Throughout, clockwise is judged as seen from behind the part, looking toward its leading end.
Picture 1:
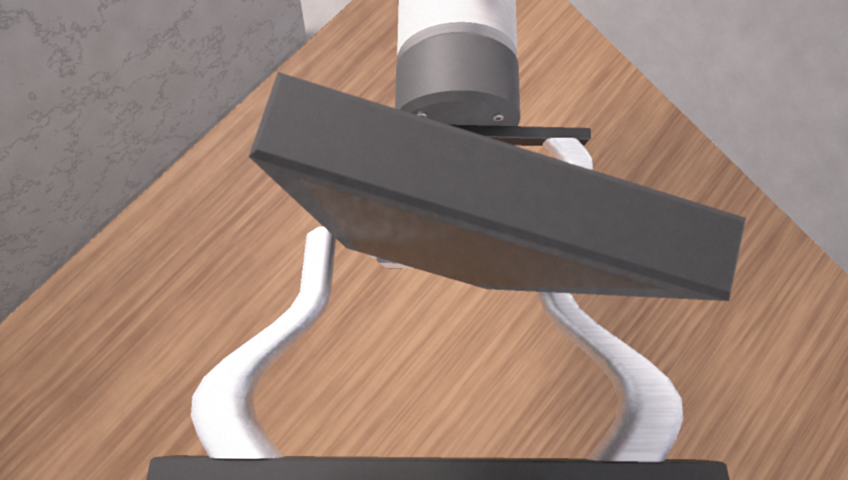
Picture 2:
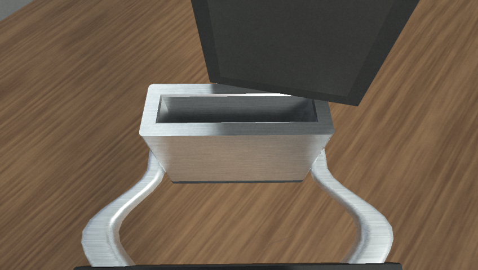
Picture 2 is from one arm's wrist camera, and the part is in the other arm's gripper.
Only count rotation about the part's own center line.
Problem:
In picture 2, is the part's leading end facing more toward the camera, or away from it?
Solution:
Away

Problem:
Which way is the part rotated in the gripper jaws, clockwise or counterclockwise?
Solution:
Clockwise
